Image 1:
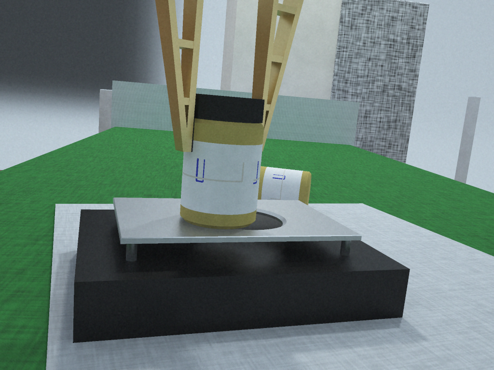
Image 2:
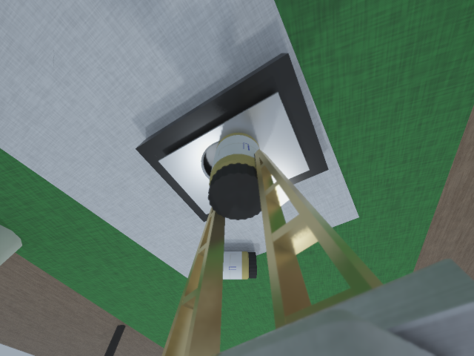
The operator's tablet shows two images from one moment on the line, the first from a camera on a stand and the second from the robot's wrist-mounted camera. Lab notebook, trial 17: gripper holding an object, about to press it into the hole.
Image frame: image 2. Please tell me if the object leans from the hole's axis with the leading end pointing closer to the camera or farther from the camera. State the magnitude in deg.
0 degrees
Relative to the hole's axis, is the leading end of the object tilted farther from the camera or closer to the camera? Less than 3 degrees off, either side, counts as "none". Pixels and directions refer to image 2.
none
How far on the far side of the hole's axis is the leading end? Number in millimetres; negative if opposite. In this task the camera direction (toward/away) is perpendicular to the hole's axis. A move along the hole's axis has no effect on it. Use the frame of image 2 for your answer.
-13.4
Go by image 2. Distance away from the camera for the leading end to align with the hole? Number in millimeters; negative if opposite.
13.4
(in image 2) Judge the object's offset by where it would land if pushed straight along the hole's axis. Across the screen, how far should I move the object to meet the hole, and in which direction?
9.4 mm to the left
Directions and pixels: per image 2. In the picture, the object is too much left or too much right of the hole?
Too much right
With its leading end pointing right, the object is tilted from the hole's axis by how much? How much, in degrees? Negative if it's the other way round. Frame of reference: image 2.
0
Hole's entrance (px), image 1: x=241, y=216
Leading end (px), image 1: x=217, y=219
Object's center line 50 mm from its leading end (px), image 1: x=224, y=127
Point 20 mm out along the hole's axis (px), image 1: x=244, y=182
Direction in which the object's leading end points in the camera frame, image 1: [-0.09, 0.98, 0.18]
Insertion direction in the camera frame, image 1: [-0.09, 0.98, 0.18]
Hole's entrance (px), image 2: x=227, y=165
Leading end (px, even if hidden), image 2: x=238, y=153
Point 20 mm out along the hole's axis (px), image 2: x=226, y=176
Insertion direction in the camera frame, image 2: [0.00, -0.55, 0.83]
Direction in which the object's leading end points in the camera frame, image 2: [0.00, -0.55, 0.83]
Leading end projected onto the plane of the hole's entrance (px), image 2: x=238, y=152
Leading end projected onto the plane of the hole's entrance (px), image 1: x=217, y=219
